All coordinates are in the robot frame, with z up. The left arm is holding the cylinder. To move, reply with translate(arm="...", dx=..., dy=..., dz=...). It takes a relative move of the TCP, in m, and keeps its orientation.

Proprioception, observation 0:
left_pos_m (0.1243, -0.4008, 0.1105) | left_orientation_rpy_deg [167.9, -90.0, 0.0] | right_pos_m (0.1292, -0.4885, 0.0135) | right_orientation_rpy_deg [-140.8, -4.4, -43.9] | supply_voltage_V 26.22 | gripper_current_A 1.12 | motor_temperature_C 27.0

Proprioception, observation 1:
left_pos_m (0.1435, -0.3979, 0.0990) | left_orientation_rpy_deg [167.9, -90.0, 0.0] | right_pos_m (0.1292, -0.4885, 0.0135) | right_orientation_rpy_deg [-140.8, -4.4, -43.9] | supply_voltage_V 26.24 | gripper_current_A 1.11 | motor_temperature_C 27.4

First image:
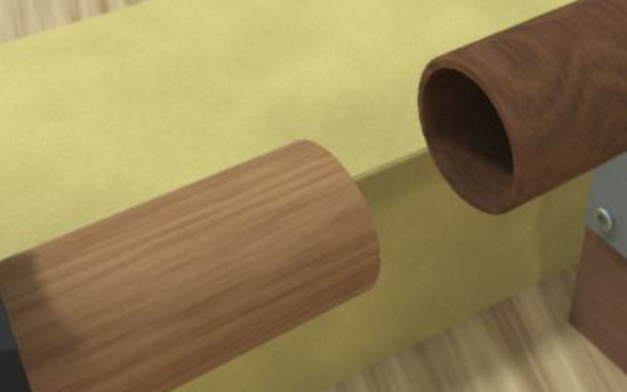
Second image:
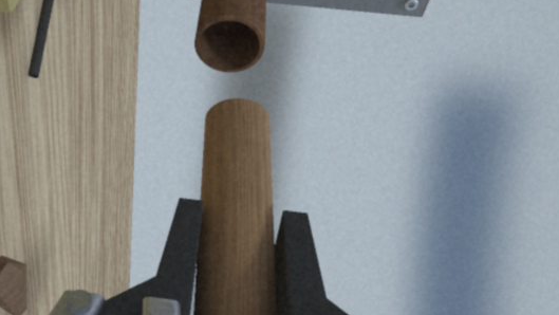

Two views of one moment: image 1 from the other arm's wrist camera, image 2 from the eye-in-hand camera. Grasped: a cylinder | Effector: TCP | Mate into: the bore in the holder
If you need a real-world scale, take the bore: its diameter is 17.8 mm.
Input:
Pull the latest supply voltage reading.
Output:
26.24 V

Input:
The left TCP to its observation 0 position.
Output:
translate(arm="left", dx=-0.0192, dy=-0.0029, dz=0.0115)
